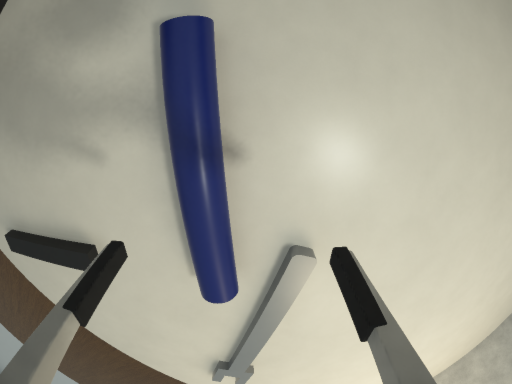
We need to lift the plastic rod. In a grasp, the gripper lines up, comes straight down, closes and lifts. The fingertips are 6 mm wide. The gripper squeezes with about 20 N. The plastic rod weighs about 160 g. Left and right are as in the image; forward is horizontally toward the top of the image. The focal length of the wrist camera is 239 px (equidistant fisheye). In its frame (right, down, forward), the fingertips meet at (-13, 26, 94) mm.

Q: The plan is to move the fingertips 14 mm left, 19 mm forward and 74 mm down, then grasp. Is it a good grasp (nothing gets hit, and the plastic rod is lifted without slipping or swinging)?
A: Yes

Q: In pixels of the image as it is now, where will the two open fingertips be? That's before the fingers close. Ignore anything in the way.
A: (150, 162) and (280, 163)

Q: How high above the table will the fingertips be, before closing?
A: 14 mm

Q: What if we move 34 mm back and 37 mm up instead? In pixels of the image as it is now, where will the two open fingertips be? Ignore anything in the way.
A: (121, 359) and (335, 369)

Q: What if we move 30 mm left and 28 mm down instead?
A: (104, 217) and (258, 223)

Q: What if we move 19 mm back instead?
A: (137, 280) and (323, 286)

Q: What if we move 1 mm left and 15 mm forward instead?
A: (114, 219) and (333, 224)

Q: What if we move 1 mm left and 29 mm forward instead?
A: (107, 188) and (339, 191)

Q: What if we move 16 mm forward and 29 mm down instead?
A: (142, 191) and (318, 193)

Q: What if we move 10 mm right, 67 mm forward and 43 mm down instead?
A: (160, 88) and (335, 90)
